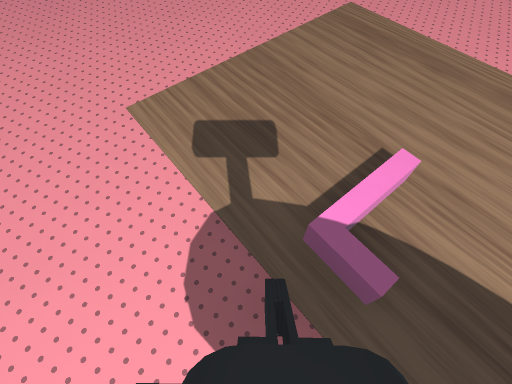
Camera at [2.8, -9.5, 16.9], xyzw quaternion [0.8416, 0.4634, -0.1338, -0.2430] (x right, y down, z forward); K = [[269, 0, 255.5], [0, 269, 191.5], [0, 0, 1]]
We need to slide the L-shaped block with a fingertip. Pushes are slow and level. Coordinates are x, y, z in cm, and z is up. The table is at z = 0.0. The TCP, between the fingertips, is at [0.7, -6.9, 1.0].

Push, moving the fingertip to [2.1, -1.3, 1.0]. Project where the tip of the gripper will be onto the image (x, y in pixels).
[365, 263]

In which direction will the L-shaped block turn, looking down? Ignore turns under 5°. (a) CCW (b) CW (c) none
a

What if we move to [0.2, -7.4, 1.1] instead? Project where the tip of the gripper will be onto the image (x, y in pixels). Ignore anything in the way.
[262, 289]

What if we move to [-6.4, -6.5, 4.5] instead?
[214, 168]
